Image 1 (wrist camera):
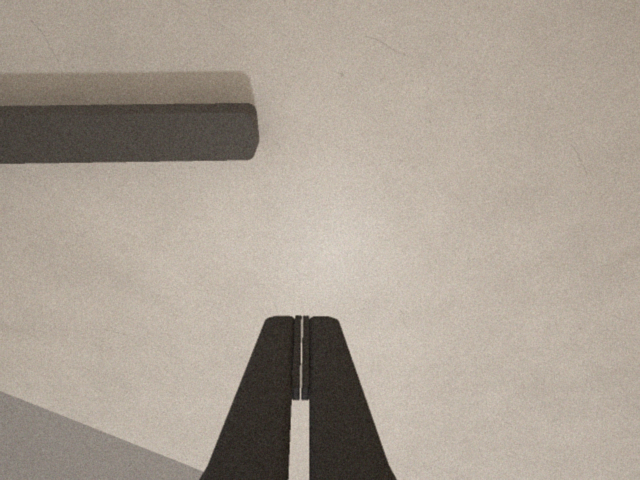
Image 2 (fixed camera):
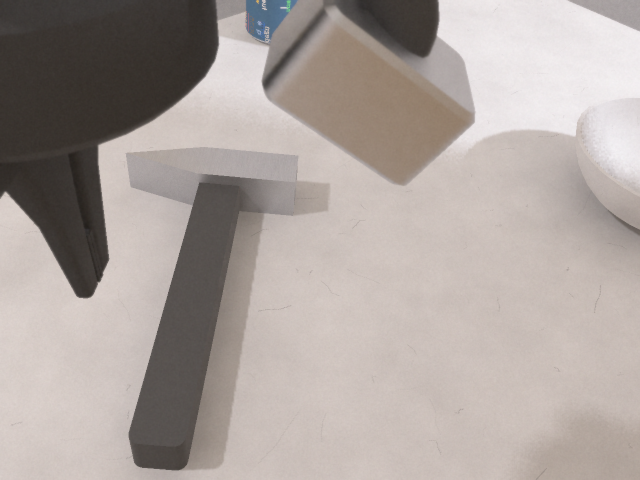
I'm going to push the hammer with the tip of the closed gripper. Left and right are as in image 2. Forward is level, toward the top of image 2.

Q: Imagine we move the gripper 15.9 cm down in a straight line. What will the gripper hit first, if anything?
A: Nothing
